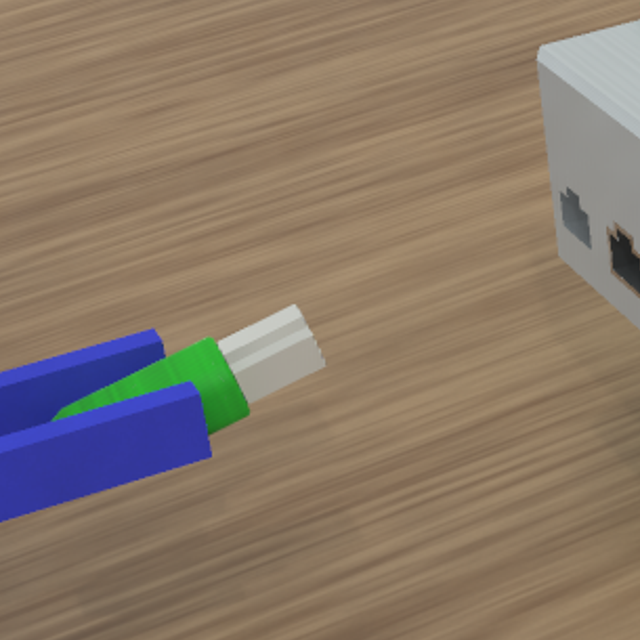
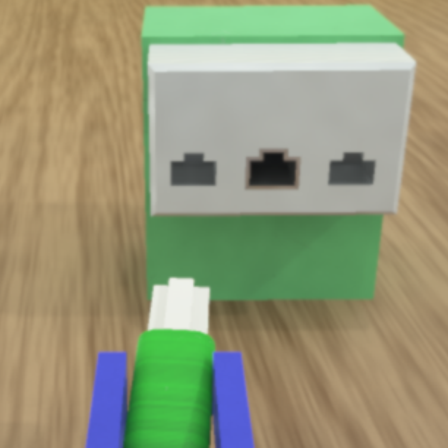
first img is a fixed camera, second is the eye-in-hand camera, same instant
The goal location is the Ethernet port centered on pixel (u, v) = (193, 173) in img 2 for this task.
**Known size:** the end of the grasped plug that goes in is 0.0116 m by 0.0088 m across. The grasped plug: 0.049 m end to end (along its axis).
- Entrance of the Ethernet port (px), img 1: (575, 220)
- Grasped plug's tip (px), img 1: (311, 335)
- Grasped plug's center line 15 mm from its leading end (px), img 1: (231, 374)
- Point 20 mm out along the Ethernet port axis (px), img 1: (470, 250)
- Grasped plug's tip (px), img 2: (181, 297)
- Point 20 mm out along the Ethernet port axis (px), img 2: (195, 204)
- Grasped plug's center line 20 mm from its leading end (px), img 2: (174, 367)
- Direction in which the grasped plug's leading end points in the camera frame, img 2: [0.08, -0.65, 0.76]
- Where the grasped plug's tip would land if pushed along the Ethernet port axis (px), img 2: (179, 205)
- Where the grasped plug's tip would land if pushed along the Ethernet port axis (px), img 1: (571, 258)

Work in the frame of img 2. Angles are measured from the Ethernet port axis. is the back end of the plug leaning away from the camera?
yes

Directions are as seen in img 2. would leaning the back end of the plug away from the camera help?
no

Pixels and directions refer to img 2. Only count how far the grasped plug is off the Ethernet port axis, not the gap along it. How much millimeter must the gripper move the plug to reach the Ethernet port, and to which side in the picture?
4.1 mm to the right

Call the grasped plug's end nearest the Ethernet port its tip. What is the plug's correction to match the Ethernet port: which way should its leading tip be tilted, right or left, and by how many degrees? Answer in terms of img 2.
Left, 5 degrees

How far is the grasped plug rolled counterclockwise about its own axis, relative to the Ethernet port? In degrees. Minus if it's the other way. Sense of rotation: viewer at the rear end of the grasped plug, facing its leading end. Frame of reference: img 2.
0

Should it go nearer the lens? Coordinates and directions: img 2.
Yes

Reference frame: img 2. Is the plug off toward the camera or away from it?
away
